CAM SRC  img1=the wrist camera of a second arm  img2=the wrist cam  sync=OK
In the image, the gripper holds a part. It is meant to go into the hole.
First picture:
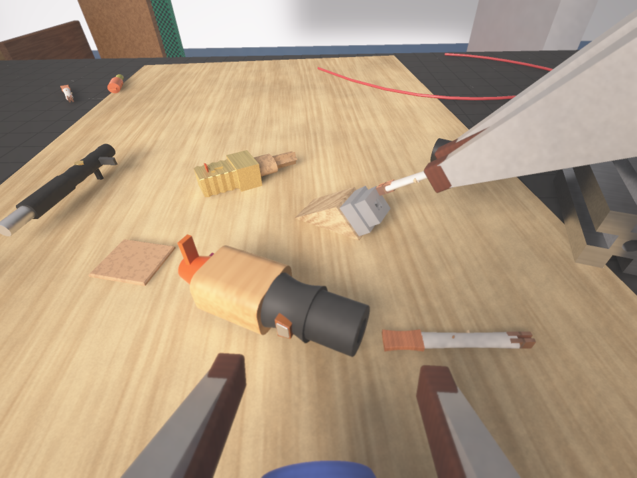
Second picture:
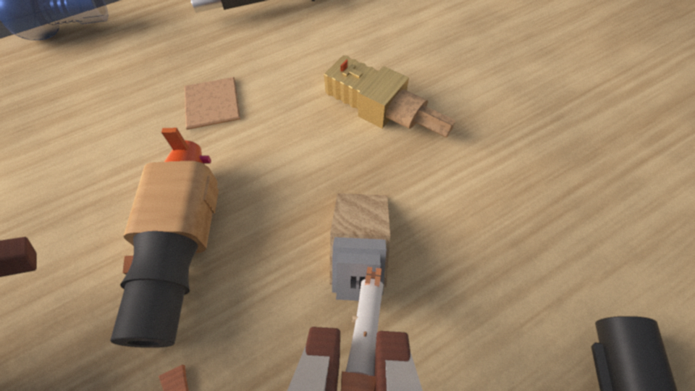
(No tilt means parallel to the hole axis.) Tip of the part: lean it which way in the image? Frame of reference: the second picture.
Left
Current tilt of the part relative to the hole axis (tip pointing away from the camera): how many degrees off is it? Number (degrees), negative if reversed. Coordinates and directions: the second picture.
-3
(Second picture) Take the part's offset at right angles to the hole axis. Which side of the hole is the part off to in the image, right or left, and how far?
Right, 5.1 mm
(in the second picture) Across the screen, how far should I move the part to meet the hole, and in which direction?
5.1 mm to the left
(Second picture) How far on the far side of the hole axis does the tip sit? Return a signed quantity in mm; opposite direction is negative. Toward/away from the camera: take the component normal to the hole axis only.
-4.8
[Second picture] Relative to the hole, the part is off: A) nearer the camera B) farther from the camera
A
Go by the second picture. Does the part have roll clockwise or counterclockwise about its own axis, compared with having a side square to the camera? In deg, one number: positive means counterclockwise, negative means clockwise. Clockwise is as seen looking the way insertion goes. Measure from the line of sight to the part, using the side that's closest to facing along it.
+2
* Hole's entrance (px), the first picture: (378, 204)
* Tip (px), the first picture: (379, 190)
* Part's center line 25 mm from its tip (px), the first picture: (423, 175)
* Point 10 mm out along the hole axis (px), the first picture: (394, 197)
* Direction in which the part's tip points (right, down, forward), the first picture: [-0.64, 0.14, 0.75]
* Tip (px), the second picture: (373, 273)
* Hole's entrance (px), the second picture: (357, 282)
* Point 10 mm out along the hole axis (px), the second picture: (356, 301)
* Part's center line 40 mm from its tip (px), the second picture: (359, 376)
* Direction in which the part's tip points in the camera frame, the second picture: [0.14, -0.38, 0.91]
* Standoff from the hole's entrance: 1.7 mm
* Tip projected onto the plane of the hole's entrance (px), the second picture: (373, 270)
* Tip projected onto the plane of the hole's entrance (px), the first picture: (376, 191)
